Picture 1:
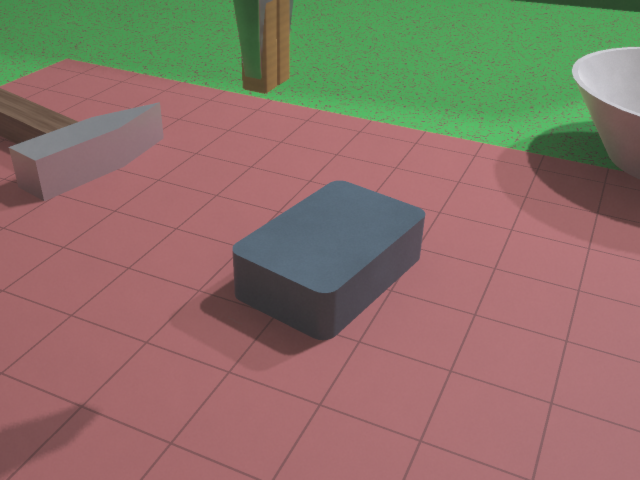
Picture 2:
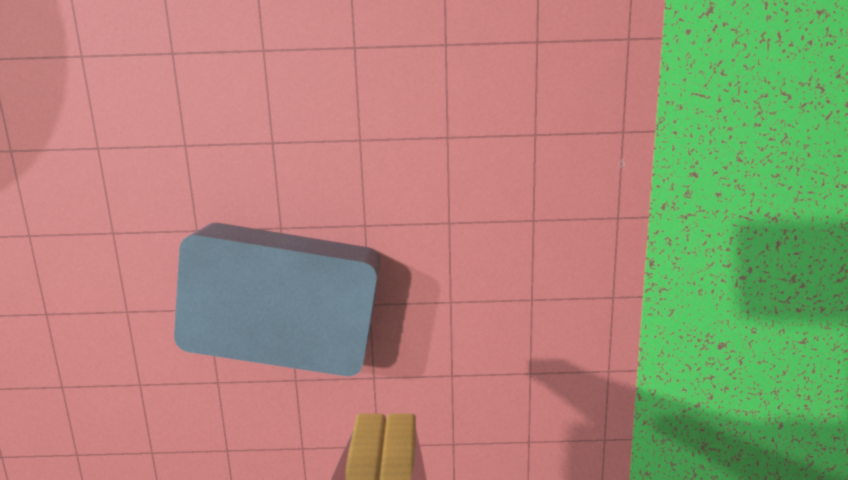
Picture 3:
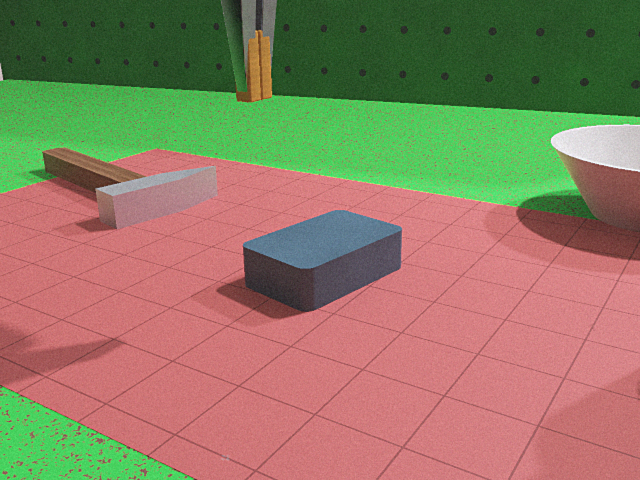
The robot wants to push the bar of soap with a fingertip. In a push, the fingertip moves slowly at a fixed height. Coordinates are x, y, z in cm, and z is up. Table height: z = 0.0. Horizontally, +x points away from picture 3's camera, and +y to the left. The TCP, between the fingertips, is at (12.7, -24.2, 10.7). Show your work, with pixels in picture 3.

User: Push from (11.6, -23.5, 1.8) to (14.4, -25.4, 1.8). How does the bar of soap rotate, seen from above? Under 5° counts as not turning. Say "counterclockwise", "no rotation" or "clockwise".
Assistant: Center of mass: (324, 255)
Path: (247, 287) to (288, 264)
Looking along the push, its line passes 0.1 cm left of the center of mass.
That leaves almost no lever to turn it.
Answer: no rotation
